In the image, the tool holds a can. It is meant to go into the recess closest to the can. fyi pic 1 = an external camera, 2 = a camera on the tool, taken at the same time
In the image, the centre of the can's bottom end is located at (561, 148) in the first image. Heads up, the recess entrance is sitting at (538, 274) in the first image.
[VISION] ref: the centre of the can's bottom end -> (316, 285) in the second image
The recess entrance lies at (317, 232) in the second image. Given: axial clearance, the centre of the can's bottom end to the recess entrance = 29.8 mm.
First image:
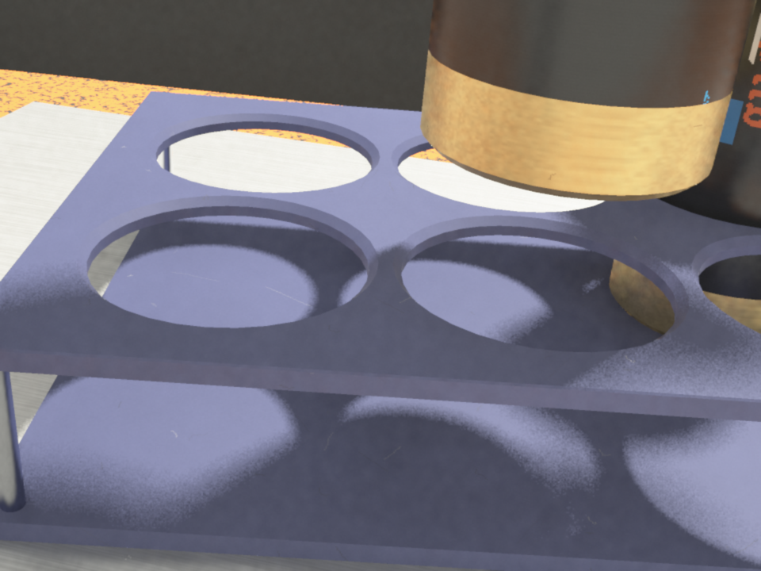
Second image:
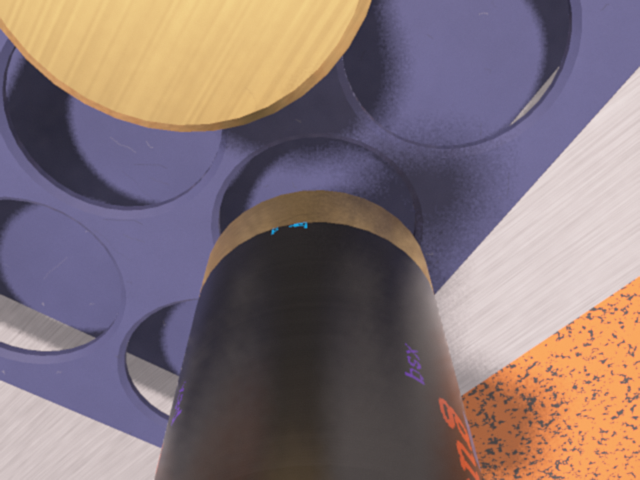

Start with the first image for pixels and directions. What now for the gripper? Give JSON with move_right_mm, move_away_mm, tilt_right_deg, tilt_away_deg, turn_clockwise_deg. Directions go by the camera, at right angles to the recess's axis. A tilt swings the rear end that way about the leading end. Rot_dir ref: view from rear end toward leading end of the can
{"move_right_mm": -0.2, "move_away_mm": -0.4, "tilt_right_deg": 0, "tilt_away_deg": 0, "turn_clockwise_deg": 0}
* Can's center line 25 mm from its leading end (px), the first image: (583, 28)
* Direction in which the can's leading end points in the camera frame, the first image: [-0.08, 0.88, 0.47]
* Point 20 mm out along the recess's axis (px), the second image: (317, 267)
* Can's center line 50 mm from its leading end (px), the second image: (317, 419)
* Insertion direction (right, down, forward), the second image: [0.00, -0.51, 0.86]
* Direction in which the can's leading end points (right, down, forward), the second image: [-0.01, -0.51, 0.86]
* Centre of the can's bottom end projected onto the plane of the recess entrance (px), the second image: (316, 231)
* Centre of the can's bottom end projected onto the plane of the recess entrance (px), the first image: (539, 273)

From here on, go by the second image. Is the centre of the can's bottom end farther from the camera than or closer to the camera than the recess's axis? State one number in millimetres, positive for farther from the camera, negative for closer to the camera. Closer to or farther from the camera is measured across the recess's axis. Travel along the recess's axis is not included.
-0.4
